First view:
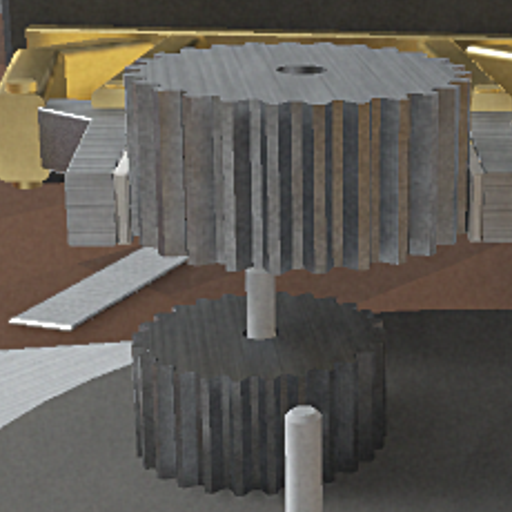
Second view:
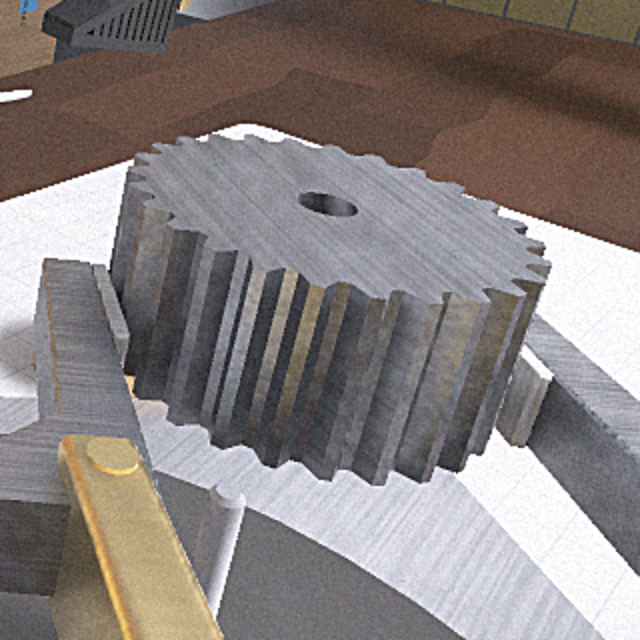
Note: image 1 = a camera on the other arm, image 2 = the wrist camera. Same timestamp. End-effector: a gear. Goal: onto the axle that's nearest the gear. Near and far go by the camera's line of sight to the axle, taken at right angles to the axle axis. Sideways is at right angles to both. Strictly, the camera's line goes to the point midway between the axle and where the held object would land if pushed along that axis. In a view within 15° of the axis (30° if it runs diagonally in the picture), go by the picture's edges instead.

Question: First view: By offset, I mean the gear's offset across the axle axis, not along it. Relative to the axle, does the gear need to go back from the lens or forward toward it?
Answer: Forward toward the lens, 7.2 mm.
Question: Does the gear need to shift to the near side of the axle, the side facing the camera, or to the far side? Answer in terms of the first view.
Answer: near
